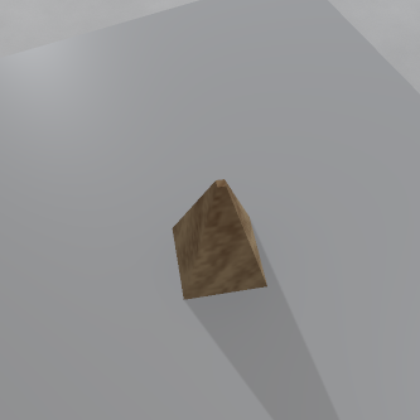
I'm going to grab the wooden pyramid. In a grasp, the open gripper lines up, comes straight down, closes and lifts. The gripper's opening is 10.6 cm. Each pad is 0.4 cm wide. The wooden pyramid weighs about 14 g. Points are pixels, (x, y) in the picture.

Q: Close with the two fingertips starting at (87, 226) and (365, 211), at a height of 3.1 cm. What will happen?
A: It's held firmly, and lifts cleanly.
